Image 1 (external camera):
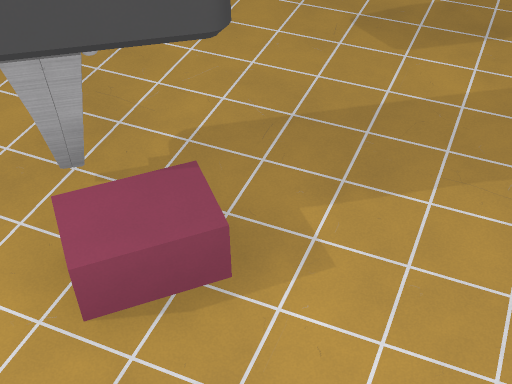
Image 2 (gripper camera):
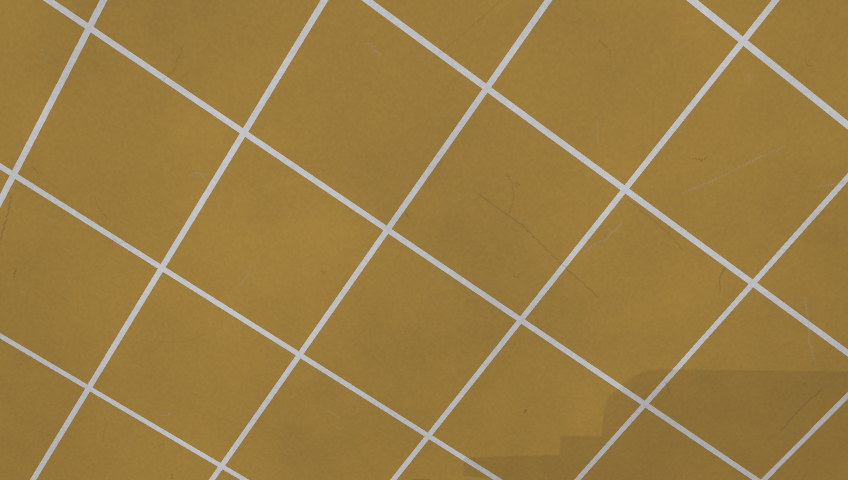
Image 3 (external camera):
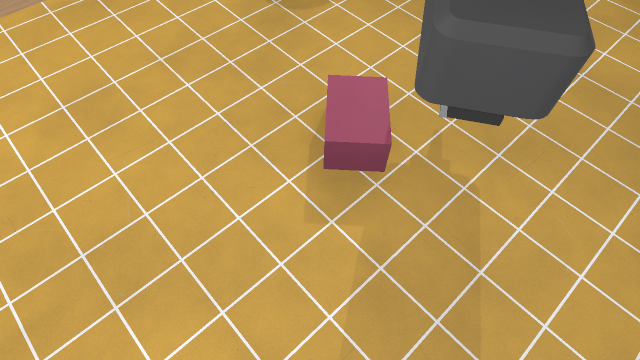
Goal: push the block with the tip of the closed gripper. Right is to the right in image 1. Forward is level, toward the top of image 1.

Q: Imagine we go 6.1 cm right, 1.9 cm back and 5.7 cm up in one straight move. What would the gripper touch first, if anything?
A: Nothing
